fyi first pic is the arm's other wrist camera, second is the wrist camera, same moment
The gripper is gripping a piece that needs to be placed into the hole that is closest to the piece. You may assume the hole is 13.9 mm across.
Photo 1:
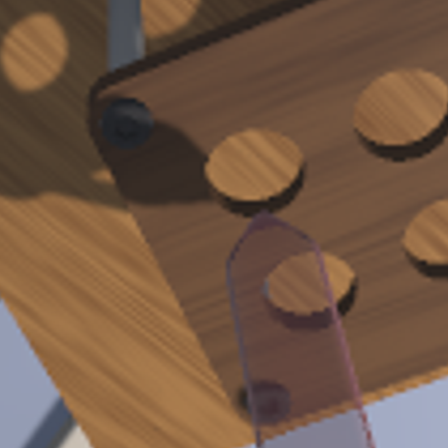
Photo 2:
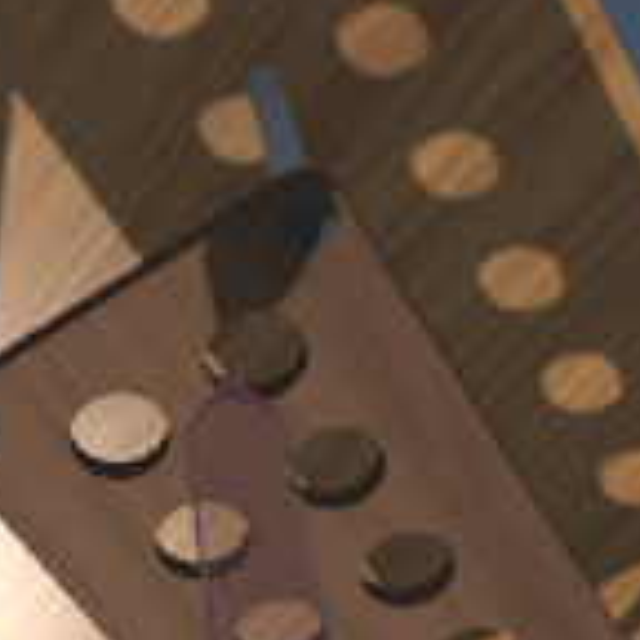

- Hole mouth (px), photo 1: [255, 174]
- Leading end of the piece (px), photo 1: [263, 221]
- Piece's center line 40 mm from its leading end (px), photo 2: [260, 586]
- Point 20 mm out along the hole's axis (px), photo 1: [266, 252]
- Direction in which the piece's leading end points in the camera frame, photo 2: [-0.02, -0.64, 0.77]
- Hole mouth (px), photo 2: [256, 357]
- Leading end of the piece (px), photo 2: [227, 389]
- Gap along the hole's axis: 5 mm

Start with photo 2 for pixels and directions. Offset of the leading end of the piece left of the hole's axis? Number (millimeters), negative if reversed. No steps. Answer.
5
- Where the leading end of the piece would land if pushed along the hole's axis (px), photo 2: [223, 369]
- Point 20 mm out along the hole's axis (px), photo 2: [274, 438]
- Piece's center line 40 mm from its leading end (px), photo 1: [304, 402]
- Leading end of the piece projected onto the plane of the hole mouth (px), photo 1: [260, 202]

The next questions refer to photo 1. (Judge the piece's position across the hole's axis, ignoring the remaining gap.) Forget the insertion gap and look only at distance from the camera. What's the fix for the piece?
Move it toward the camera.

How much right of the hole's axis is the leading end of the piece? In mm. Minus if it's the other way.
0
